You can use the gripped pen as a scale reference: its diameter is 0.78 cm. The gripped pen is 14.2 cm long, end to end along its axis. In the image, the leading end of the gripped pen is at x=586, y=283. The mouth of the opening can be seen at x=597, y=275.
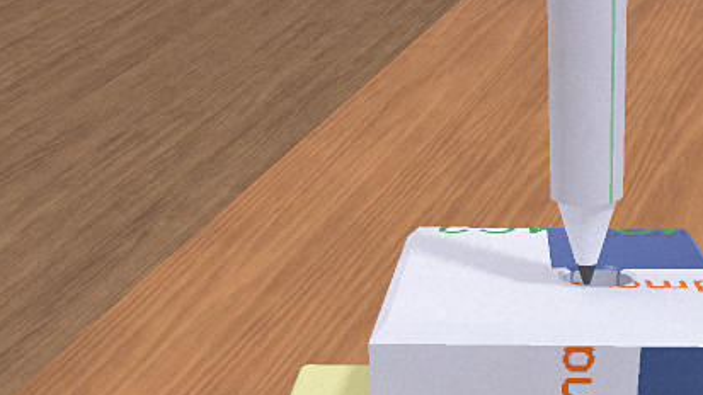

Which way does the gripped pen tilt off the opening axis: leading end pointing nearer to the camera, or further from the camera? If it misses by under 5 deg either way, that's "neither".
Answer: neither

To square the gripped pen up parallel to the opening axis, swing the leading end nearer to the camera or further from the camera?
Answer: nearer

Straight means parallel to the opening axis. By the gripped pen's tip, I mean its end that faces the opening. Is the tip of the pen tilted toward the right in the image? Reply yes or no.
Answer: yes

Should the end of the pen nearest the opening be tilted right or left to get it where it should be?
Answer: left

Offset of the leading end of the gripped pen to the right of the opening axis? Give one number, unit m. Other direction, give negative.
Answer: -0.001

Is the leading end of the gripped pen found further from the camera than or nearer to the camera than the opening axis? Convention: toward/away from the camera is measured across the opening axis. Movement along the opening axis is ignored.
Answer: nearer

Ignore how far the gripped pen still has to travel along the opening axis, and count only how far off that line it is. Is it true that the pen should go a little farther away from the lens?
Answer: Yes

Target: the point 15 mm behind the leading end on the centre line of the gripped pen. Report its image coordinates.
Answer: x=586, y=148

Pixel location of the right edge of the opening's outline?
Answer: x=633, y=276

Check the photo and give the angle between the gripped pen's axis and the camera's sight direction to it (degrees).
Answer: 69

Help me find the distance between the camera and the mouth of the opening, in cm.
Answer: 12.1 cm

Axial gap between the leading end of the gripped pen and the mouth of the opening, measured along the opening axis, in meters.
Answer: 0.000 m

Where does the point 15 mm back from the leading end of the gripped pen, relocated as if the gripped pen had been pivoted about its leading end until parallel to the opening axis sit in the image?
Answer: x=593, y=146

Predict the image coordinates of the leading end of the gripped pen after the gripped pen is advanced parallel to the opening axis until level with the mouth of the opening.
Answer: x=586, y=287

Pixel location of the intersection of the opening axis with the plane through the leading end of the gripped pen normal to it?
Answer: x=597, y=271
